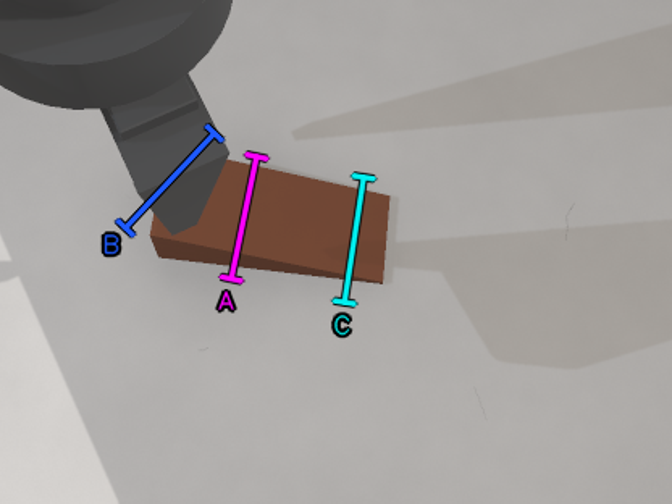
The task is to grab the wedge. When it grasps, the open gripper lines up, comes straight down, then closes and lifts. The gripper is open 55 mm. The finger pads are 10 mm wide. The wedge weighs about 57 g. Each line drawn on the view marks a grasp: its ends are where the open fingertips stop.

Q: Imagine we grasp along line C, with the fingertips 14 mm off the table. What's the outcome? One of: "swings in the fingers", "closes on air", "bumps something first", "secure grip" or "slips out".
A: closes on air
